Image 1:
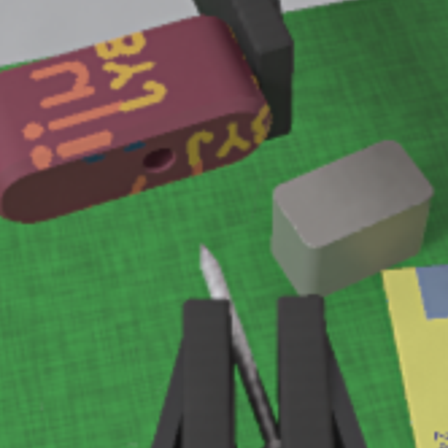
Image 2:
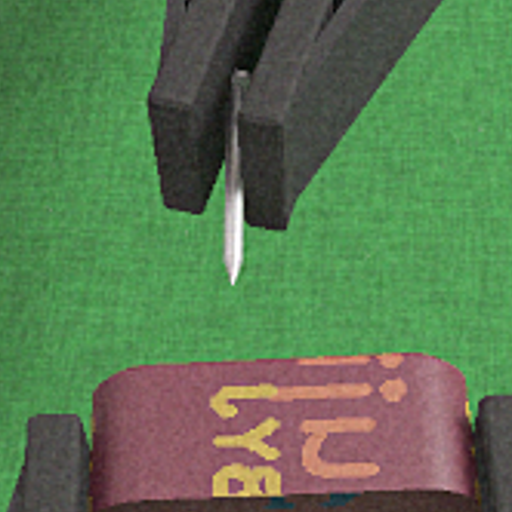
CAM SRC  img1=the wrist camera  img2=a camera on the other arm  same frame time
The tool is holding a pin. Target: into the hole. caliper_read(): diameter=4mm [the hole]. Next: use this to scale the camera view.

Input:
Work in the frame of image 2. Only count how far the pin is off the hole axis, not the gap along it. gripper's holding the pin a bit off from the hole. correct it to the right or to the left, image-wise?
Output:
to the right

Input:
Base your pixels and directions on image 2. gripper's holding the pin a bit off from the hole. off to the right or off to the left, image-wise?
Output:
to the left

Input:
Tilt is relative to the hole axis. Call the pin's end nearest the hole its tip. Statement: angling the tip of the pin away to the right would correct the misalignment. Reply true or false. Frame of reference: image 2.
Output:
true
